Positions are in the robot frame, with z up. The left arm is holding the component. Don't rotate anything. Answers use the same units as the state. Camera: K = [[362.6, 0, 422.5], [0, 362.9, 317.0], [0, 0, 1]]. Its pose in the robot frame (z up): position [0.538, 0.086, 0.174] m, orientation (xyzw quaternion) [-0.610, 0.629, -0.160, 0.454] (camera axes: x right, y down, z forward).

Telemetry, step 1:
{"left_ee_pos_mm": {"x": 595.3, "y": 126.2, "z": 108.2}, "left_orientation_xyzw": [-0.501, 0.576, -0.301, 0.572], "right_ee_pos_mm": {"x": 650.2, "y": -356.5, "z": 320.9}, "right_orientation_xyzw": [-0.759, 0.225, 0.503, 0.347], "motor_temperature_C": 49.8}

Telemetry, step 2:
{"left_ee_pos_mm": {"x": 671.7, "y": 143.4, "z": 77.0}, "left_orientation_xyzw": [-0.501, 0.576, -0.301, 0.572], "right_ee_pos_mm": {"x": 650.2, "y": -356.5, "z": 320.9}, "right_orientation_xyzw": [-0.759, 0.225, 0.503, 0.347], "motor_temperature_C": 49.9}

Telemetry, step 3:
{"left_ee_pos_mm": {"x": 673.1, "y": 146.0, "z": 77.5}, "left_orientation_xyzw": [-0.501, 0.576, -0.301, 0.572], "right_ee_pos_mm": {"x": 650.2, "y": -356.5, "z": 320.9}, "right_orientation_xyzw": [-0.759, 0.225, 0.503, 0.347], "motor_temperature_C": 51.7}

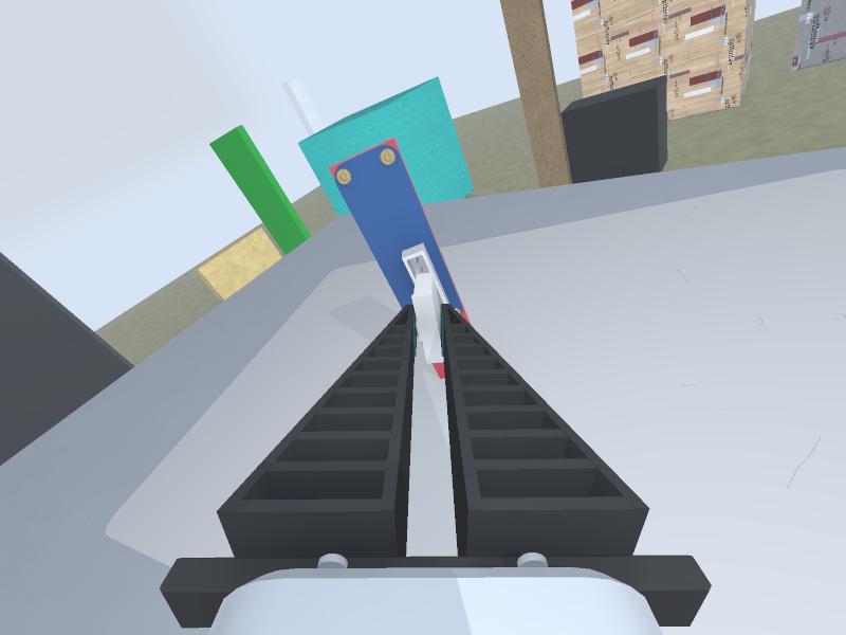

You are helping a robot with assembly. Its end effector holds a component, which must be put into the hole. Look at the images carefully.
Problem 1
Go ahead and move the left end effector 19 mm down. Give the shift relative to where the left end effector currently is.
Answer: {"x": 0.0, "y": 0.0, "z": -19.0}

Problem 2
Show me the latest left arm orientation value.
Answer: [-0.501, 0.576, -0.301, 0.572]

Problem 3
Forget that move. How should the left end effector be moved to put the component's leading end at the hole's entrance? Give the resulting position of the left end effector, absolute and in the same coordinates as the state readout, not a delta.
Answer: {"x": 687.2, "y": 148.8, "z": 80.0}
